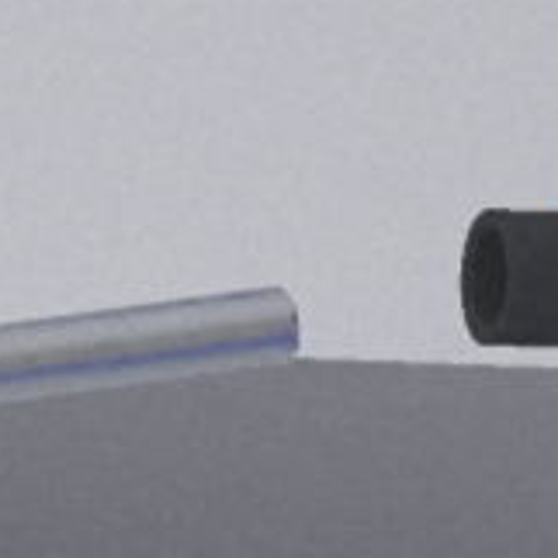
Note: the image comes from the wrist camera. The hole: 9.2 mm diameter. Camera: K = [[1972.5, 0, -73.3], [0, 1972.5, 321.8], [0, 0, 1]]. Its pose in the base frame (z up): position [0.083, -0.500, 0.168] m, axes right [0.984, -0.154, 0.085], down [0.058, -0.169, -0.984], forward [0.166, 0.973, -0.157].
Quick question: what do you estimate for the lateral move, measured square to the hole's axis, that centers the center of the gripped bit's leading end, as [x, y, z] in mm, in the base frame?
[-0.1, 2.1, 4.4]

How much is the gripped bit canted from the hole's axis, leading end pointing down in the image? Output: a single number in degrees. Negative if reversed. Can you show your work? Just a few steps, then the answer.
Leading end at (290, 322)
20 mm back along its center line: (78, 352)
If it were straight, that would be at (76, 317)
The difference has a component of 34.7 px down in the image
At about 10.95 px/mm, that's 34.7 / 10.95 = 3.2 mm
Its rear end leans asin(3.2 / 20) = 9° that way, so its leading end points up in the image
Answer: -9

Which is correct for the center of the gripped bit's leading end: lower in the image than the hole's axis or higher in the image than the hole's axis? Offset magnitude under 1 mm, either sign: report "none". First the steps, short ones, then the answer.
Leading end at (290, 322), hole at (485, 277)
Gap along the axis ≈ 19.1 mm
Pushed straight in, it lands at (489, 327)
Its miss has a component of 50.0 px down in the image
Scale that way ≈ 10.68 px/mm
Offset = 50.0 / 10.68 = 4.7 mm
Answer: Lower

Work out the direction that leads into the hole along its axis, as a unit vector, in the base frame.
[1.00, -0.06, 0.05]

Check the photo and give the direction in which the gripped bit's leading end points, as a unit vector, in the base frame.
[0.98, -0.03, 0.20]
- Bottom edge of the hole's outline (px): (484, 326)
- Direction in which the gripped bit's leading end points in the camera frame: [0.99, -0.14, 0.11]
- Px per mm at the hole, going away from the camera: 4.1
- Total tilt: 9°
